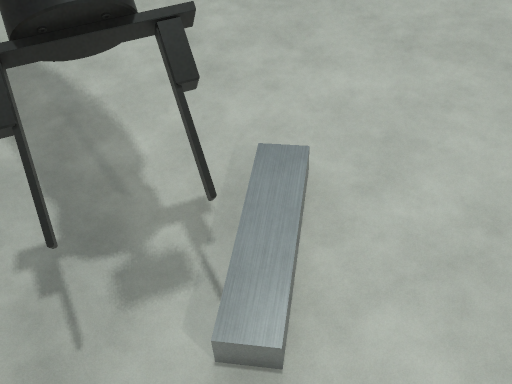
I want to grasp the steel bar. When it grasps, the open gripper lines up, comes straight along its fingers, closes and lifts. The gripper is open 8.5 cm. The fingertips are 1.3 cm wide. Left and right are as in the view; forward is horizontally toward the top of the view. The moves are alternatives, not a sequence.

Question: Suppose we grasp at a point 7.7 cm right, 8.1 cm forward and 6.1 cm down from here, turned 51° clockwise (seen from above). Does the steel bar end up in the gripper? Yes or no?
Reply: No

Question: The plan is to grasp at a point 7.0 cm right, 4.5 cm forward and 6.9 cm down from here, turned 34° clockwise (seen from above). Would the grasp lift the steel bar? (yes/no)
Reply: yes

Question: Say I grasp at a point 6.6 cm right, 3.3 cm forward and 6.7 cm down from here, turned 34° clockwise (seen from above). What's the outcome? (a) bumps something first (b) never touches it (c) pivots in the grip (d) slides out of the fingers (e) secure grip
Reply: e
